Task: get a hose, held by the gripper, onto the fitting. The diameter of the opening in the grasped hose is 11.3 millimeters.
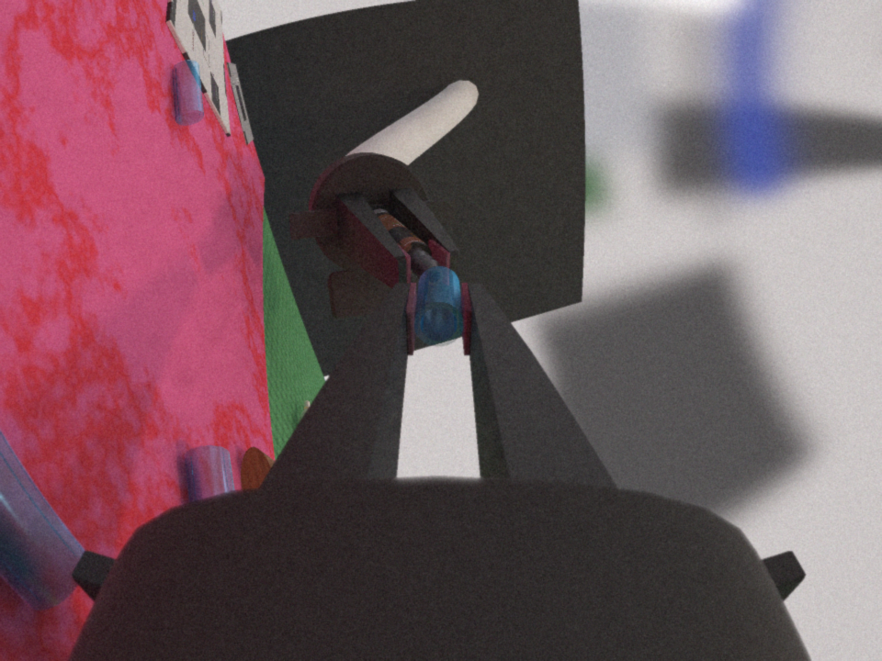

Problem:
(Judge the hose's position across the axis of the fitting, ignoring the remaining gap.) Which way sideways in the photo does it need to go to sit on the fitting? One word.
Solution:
right

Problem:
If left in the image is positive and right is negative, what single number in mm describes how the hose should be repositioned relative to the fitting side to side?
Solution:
-2.9 mm

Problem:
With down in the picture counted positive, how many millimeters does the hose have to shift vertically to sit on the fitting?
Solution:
1.9 mm

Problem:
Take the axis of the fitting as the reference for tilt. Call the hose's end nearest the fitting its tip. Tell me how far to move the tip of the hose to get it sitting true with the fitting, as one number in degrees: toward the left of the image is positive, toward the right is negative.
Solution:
19°

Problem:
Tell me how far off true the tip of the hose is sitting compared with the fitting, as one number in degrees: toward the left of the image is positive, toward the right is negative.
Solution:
-19°

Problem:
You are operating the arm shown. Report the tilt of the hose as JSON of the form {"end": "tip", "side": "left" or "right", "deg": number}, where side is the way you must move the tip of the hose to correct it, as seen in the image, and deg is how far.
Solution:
{"end": "tip", "side": "left", "deg": 19}
